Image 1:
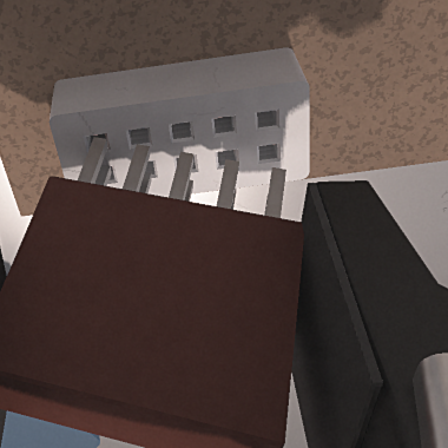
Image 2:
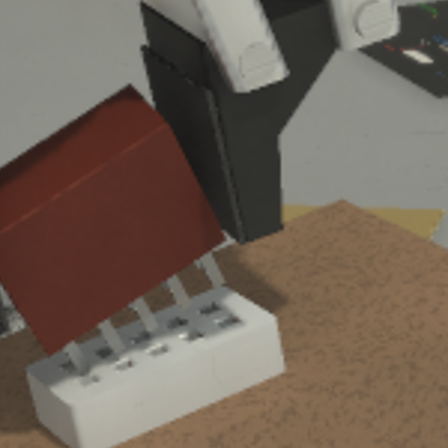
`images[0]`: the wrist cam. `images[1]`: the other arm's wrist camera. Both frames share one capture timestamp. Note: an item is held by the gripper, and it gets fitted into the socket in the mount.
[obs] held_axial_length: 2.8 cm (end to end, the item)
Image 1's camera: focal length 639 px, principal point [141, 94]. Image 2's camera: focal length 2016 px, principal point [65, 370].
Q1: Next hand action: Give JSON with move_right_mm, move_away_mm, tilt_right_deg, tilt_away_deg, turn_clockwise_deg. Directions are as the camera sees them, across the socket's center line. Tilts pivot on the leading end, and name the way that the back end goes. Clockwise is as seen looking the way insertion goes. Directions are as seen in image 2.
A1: {"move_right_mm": 0.0, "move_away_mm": 0.0, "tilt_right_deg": 13, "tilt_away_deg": 17, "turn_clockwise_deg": -7}
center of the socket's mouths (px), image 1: [184, 148]
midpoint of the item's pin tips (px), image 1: [187, 170]
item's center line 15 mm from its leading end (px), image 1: [157, 289]
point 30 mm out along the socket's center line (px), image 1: [217, 379]
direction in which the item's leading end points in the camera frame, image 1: [0.25, -0.72, 0.65]
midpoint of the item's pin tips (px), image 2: [143, 315]
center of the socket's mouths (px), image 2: [149, 343]
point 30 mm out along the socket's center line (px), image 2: [100, 128]
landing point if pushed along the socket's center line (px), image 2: [149, 343]
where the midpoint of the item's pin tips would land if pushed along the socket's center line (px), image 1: [183, 148]
